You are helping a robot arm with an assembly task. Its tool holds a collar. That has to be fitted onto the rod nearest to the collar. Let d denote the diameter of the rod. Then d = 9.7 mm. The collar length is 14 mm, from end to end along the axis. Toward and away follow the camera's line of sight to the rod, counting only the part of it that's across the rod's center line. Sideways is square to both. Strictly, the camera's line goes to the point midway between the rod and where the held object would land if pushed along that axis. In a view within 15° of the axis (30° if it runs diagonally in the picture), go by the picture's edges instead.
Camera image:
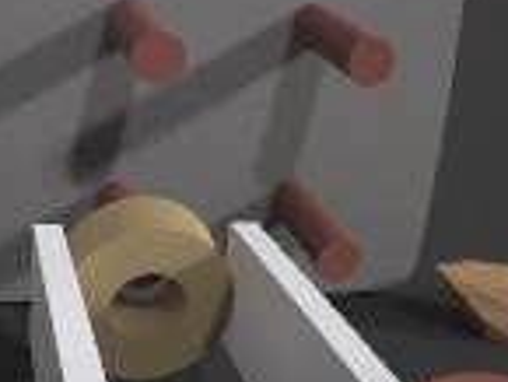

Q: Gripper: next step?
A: It's lined up and straight, so guide it straight on.
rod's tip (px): [142, 267]
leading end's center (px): [136, 271]
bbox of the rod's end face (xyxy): [117, 244, 166, 288]
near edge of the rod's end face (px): [134, 246]
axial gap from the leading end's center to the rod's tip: 0.2 mm
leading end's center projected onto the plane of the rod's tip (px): [136, 270]
